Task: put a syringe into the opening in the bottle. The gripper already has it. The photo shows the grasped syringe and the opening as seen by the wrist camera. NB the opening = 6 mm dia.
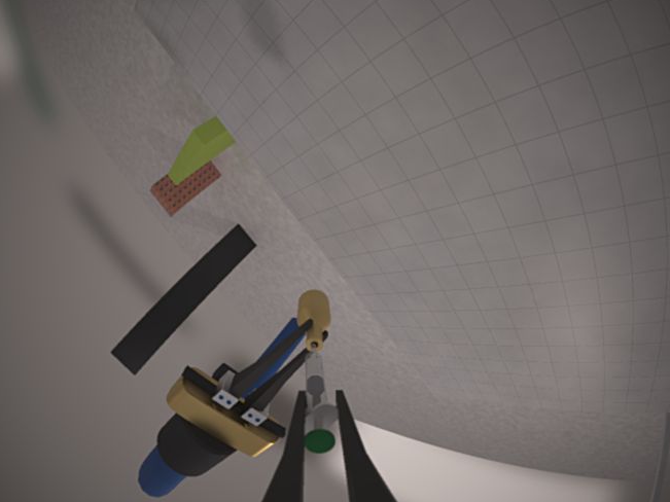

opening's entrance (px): [314, 344]
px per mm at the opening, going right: 1.4
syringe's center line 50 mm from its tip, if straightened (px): [313, 393]
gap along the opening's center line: 4.5 mm
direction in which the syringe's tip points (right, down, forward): [-0.06, -0.12, 0.99]
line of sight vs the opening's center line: 33 deg
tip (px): [313, 346]
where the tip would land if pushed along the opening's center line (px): [312, 342]
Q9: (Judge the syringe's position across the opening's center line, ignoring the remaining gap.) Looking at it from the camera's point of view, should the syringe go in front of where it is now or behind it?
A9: behind
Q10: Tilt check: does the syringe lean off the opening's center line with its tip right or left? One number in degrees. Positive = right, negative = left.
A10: -1
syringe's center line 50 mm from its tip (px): [315, 381]
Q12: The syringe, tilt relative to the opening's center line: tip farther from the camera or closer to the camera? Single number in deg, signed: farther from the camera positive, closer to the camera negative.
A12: 10
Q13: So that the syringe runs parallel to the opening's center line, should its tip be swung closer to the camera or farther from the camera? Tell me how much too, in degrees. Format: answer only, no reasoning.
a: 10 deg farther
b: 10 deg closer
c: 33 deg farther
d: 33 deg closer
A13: b
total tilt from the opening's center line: 10 deg
